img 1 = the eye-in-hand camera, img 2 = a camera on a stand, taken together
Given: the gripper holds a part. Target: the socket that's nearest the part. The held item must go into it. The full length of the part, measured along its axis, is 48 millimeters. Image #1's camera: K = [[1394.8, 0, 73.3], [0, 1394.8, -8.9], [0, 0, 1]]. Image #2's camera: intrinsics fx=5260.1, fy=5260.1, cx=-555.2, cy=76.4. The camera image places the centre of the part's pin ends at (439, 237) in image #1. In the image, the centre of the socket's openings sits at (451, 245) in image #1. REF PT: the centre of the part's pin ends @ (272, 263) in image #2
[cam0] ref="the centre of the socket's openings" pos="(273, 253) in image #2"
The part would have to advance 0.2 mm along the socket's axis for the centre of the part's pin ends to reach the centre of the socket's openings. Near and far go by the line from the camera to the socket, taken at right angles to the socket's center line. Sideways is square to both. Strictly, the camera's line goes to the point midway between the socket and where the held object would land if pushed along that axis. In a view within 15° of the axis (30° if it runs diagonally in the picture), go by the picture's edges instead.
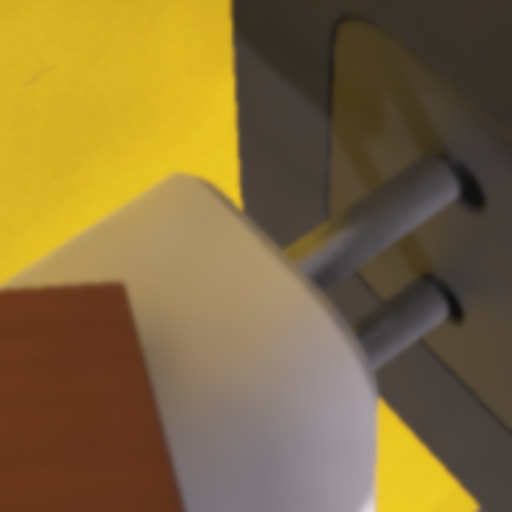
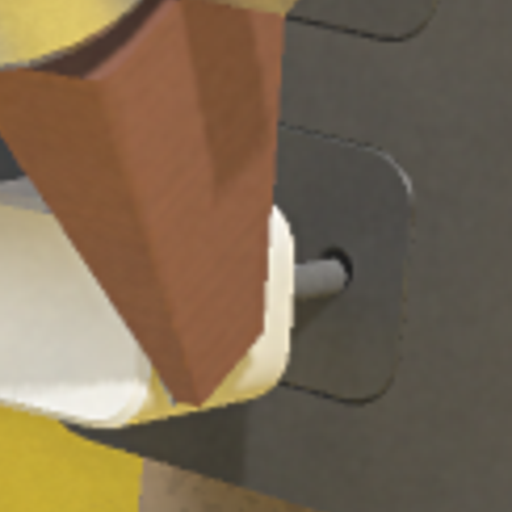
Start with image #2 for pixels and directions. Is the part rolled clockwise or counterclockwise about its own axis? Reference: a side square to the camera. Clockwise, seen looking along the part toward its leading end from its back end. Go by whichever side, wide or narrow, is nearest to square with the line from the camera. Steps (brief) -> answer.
Across its leading end, its midline runs from (271, 279) to (273, 247)
Square to the camera, that would run from (275, 279) to (269, 247)
So it's rolled about 18° clockwise
So: Clockwise

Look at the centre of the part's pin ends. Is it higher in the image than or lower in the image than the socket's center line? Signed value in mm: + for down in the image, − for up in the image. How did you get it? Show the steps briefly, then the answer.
Leading end at (272, 263), socket at (273, 253)
Gap along the axis ≈ 0.2 mm
Pushed straight in, it lands at (273, 263)
Its miss has a component of 9.9 px down in the image
Scale that way ≈ 7.93 px/mm
Offset = 9.9 / 7.93 = 1.2 mm
So: 1.2

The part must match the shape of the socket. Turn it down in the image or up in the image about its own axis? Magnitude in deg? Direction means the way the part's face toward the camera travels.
Down, 3°
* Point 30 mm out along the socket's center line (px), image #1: (179, 440)
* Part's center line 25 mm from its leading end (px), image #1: (217, 396)
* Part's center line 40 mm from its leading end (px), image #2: (71, 300)
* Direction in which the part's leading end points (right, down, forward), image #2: [0.72, -0.09, 0.69]
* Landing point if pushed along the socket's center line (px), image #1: (440, 236)
